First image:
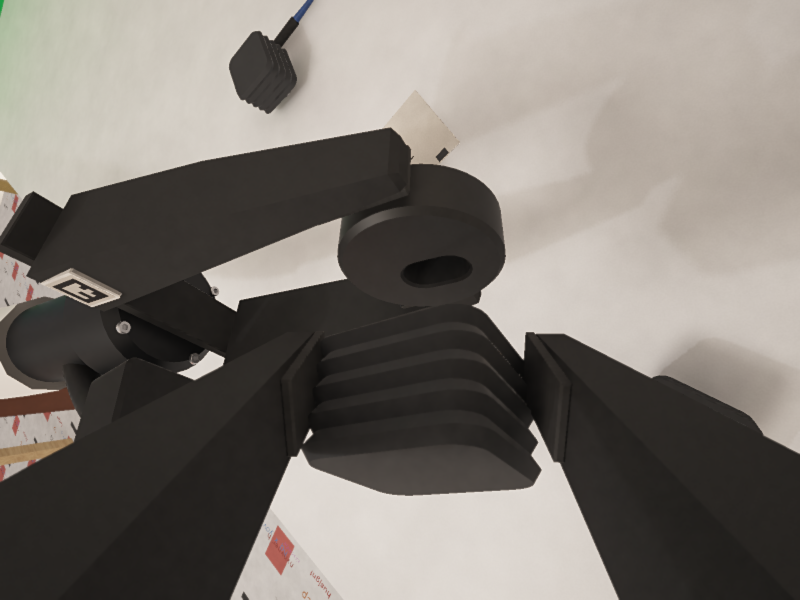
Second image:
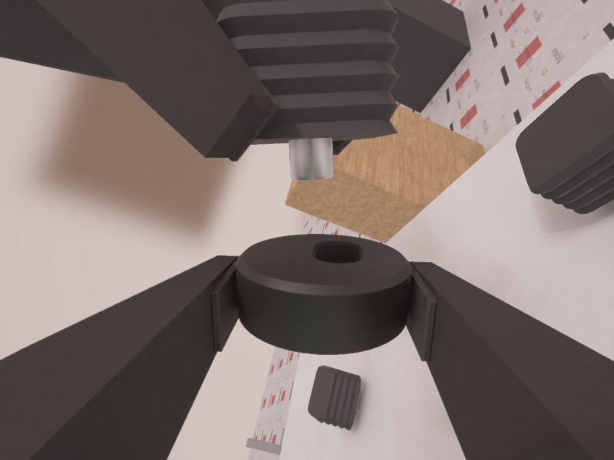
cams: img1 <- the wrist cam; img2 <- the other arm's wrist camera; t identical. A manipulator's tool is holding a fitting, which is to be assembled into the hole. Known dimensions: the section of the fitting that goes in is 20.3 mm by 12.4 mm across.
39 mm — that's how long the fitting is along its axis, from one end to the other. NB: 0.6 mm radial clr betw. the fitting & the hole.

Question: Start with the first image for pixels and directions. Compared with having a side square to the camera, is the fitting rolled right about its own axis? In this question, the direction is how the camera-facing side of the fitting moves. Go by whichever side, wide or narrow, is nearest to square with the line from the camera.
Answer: no
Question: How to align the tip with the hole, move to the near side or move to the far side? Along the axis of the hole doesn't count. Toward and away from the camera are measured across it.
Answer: far side
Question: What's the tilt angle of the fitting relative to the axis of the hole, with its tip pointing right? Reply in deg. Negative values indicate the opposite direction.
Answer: +1.1
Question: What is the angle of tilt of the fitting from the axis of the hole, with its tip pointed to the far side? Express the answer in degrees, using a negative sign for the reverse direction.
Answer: +3.7
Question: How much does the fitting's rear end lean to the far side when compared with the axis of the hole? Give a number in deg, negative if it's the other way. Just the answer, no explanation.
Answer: -3.7
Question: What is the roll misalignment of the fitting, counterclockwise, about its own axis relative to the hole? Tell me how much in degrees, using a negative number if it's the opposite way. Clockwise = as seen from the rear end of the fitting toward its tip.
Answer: +6.2
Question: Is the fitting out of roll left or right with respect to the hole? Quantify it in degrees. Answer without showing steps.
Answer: left, 6.2°
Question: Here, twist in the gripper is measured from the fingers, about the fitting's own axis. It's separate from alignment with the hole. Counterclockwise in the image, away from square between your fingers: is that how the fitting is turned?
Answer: Yes
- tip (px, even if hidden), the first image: (427, 324)
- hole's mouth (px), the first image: (436, 272)
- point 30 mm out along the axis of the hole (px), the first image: (437, 361)
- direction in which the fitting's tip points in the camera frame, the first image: [0.05, -0.83, 0.56]
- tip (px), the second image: (311, 177)
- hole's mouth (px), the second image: (337, 250)
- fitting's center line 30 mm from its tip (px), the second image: (306, 69)
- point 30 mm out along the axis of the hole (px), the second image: (341, 153)
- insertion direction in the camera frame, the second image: [-0.02, 0.97, 0.24]
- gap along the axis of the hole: 22.7 mm
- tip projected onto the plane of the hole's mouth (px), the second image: (310, 249)
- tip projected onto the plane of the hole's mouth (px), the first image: (426, 257)
